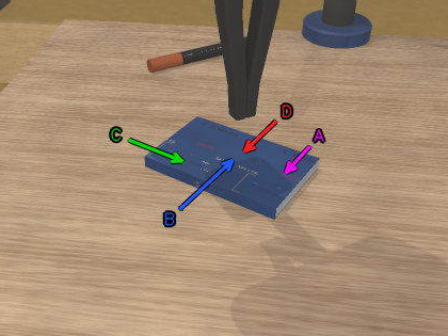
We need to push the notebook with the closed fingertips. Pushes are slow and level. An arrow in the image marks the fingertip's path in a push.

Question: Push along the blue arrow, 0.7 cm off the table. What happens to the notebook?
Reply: It slides along with almost no turn.
